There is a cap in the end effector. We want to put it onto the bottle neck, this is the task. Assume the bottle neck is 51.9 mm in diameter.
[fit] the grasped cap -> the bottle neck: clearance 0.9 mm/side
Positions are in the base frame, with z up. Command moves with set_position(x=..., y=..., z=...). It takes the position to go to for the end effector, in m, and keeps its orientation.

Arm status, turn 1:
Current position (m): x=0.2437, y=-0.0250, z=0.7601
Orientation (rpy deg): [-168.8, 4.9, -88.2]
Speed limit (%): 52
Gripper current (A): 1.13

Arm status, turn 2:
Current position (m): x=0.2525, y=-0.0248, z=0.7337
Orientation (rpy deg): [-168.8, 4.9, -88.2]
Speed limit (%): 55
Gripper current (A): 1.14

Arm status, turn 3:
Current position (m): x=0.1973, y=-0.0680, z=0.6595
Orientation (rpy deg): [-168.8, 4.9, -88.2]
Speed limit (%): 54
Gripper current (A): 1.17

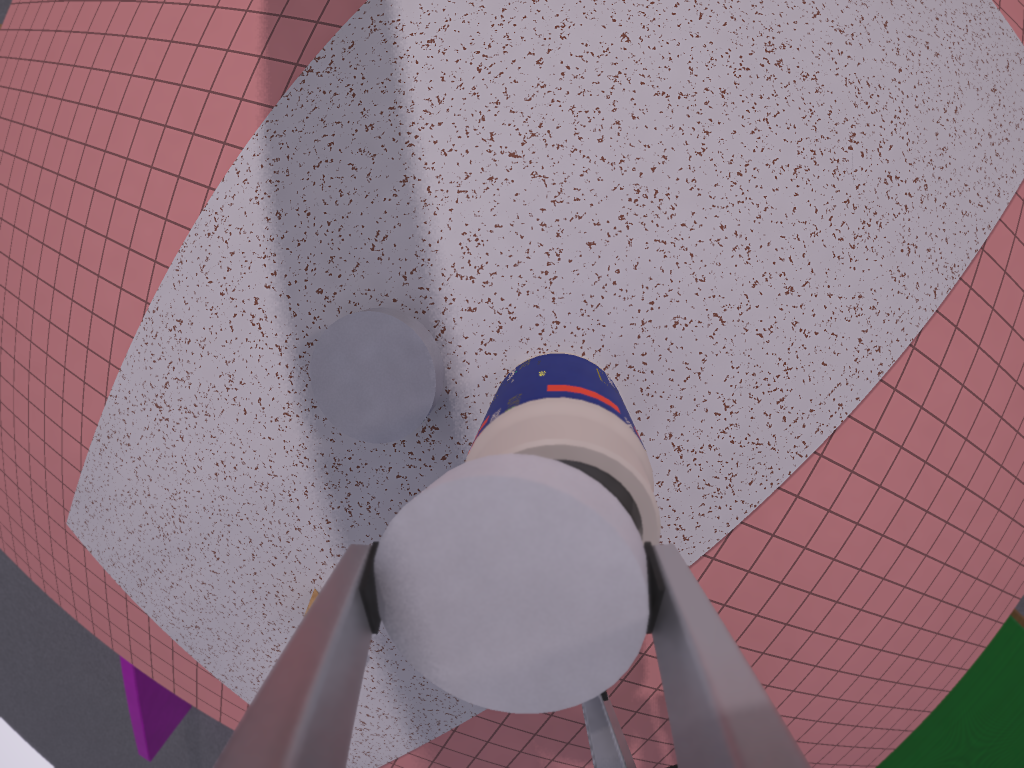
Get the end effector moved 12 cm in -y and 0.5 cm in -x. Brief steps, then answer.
Now at x=0.1973, y=-0.0680, z=0.6595
Move by x=-0.0050, y=-0.1200, z=0.0000
x: 0.1973 - 0.0050 = 0.1923
y: -0.0680 - 0.1200 = -0.1880
z: 0.6595 + 0.0000 = 0.6595
Answer: set_position(x=0.1923, y=-0.1880, z=0.6595)
